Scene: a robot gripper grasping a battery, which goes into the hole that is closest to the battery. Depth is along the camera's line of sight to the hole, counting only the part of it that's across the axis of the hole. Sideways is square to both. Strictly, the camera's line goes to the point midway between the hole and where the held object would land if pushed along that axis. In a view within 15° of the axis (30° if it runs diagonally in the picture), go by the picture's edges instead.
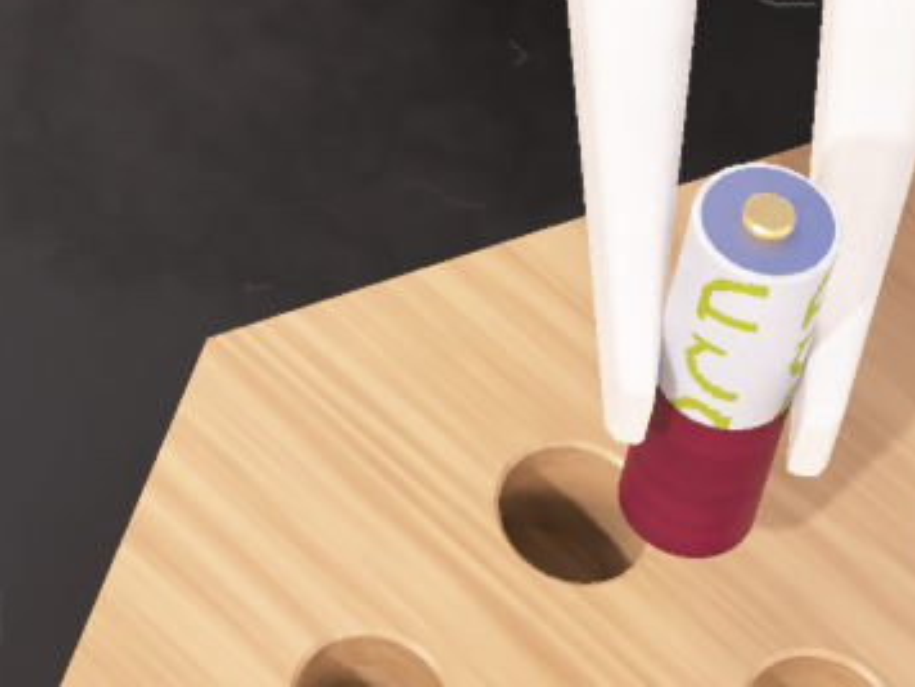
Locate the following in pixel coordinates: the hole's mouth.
[575, 511]
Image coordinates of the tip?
[686, 501]
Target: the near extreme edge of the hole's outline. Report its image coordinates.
[545, 570]
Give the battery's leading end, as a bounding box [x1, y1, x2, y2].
[617, 444, 754, 560]
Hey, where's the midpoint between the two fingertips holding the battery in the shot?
[721, 434]
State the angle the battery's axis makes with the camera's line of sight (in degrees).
34
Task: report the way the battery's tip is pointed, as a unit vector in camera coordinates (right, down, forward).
[0.01, 0.67, 0.74]
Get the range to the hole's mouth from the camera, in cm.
48.2 cm
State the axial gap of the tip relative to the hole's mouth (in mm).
11
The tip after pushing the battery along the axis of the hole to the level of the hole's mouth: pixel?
[660, 550]
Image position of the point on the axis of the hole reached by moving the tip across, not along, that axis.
[598, 462]
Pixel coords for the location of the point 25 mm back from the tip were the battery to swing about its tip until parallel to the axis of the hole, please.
[745, 386]
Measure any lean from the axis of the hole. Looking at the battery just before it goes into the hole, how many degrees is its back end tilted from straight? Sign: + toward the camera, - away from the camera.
-2°
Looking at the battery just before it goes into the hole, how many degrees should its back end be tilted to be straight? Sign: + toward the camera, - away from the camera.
+2°
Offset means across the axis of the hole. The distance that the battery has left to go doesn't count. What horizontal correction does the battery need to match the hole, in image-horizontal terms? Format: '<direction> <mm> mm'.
left 10 mm
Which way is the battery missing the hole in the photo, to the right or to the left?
It's missing it to the right.
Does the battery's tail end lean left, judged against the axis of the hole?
Yes
